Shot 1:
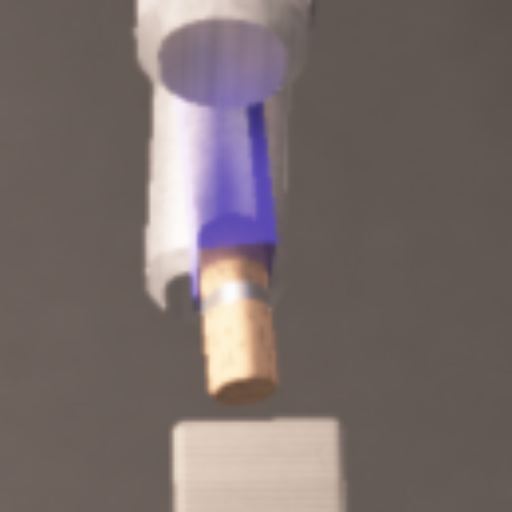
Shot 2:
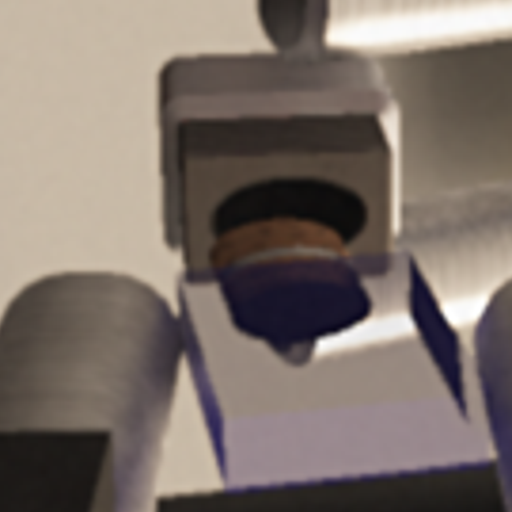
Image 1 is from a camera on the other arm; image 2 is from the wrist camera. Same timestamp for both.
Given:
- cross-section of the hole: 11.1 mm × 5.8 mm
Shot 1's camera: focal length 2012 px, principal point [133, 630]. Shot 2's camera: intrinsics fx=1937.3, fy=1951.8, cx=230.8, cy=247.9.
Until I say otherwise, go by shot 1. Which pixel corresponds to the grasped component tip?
[244, 391]
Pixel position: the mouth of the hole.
[254, 455]
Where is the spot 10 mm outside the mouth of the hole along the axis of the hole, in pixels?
[250, 311]
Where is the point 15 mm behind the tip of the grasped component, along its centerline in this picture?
[223, 173]
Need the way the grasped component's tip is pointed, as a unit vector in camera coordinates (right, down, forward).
[0.09, 0.99, -0.09]
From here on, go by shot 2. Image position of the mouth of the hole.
[288, 217]
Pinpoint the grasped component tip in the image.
[273, 247]
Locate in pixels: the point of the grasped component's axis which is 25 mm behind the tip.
[348, 417]
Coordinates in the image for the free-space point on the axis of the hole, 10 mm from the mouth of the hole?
[298, 265]
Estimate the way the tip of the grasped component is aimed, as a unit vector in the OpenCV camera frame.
[-0.16, -0.41, 0.90]
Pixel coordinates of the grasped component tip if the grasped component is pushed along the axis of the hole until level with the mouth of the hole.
[269, 224]
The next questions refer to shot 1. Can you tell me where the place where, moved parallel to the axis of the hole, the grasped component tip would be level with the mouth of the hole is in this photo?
[246, 461]
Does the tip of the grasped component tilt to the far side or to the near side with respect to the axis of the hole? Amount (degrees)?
far side, 7°
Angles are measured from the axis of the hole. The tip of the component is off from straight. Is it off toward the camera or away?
away
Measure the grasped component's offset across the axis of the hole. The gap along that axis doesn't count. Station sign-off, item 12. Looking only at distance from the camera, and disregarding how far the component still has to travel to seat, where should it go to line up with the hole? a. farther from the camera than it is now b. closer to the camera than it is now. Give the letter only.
b
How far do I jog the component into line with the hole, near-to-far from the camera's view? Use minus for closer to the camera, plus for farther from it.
-1.4 mm
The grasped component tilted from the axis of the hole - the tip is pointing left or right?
right
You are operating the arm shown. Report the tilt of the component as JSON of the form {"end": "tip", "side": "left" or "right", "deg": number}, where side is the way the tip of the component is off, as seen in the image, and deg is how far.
{"end": "tip", "side": "right", "deg": 4}
